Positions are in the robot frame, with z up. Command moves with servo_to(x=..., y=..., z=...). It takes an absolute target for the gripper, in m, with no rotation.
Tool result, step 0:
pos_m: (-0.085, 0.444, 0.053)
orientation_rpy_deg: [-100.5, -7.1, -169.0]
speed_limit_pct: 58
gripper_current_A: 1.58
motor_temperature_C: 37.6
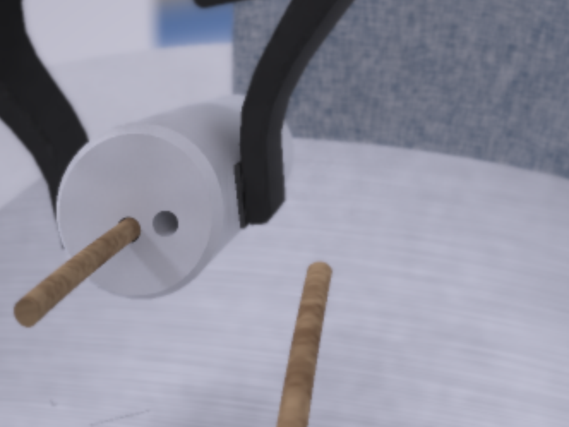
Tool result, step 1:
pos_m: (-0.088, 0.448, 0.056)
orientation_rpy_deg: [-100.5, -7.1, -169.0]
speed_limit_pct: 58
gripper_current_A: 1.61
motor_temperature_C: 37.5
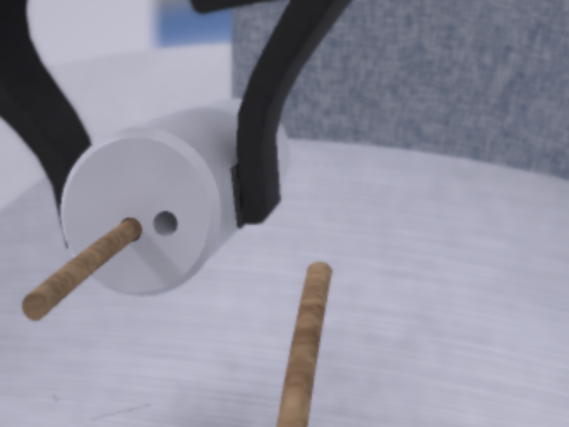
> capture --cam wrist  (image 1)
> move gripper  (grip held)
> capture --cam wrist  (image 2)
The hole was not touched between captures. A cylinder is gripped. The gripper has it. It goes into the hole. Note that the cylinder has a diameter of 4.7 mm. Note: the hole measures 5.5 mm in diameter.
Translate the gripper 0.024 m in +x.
servo_to(x=-0.064, y=0.448, z=0.056)
